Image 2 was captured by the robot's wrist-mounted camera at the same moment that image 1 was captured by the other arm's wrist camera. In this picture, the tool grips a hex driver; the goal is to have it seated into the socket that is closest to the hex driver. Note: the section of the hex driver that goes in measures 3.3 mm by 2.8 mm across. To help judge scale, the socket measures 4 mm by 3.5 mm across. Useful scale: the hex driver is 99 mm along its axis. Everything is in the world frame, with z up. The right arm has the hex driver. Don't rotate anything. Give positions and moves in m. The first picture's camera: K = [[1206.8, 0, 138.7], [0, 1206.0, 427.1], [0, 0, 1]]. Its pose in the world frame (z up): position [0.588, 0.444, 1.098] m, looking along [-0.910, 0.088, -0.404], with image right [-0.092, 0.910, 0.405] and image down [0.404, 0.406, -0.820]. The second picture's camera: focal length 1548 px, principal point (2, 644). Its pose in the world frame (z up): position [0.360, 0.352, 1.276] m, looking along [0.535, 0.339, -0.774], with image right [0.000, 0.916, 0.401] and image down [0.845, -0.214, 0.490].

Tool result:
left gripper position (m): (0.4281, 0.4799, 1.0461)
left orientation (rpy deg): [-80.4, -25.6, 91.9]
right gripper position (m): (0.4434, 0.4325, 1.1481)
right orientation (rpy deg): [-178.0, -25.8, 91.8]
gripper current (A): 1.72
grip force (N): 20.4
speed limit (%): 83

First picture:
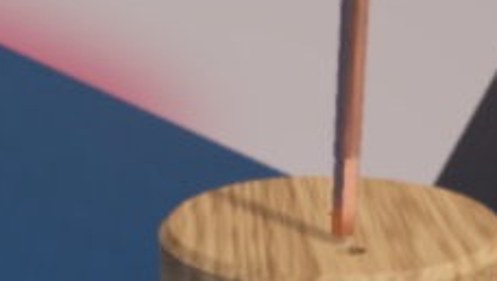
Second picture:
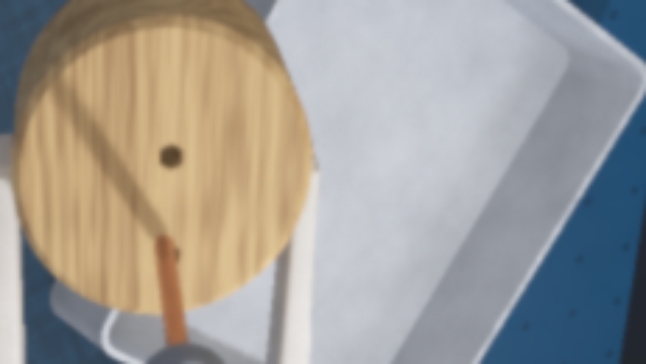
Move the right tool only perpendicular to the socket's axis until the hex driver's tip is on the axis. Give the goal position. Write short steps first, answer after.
Now at (0.4434, 0.4325, 1.1481)
Move by (0.0025, 0.0009, 0.0002)
x: 0.4434 + 0.0025 = 0.4459
y: 0.4325 + 0.0009 = 0.4334
z: 1.1481 + 0.0002 = 1.1483
Answer: (0.4459, 0.4334, 1.1483)
